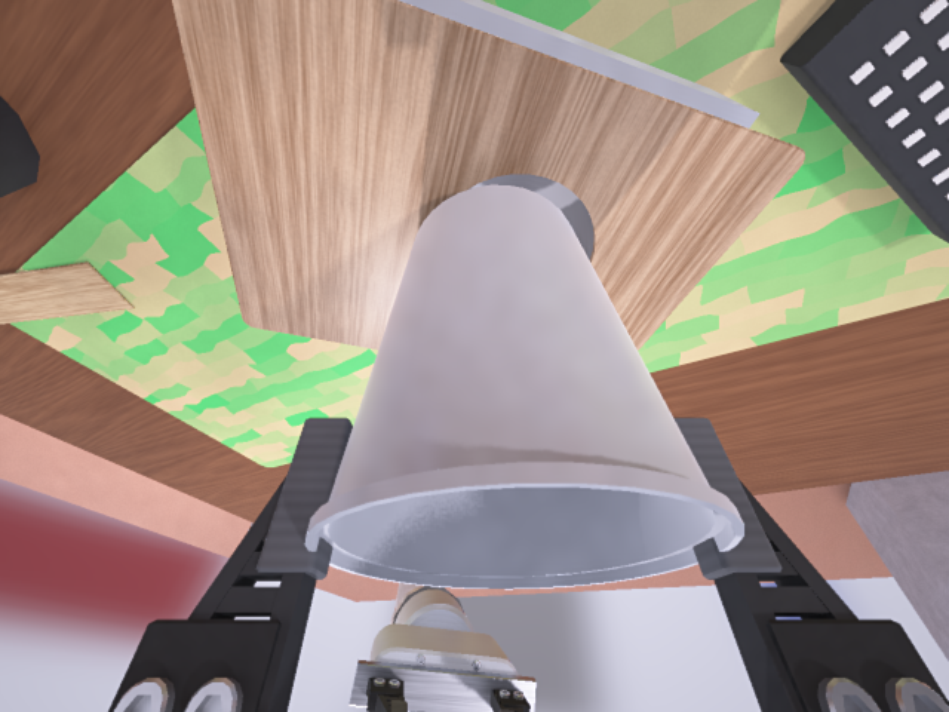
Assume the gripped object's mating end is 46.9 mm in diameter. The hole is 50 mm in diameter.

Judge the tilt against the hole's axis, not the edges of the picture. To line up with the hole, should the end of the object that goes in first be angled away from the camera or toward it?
away

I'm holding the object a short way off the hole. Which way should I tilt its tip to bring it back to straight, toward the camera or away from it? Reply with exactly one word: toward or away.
away

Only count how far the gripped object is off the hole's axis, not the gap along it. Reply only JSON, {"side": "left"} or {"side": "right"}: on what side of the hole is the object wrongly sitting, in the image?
{"side": "left"}

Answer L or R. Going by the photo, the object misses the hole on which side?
L

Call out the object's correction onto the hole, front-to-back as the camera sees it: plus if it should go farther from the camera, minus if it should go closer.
+3.0 mm
